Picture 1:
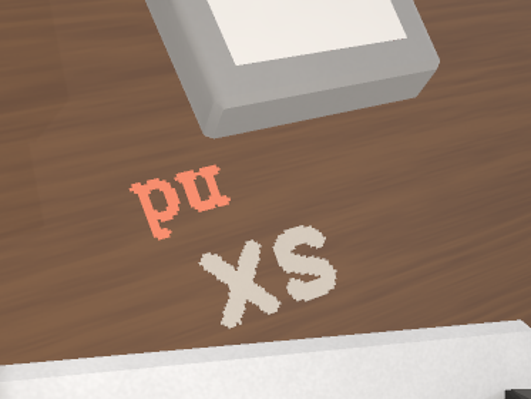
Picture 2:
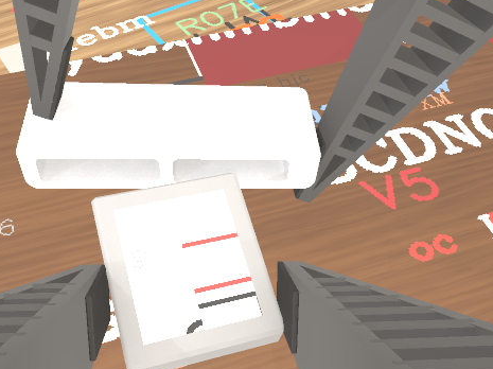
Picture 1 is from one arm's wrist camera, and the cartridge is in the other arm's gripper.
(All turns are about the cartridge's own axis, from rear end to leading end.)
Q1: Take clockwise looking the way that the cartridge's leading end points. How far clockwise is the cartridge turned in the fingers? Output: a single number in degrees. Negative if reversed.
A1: +2
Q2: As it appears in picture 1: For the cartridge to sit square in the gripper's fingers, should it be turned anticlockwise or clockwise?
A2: clockwise
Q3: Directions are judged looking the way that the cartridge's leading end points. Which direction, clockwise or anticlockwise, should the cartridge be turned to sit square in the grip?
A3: anticlockwise
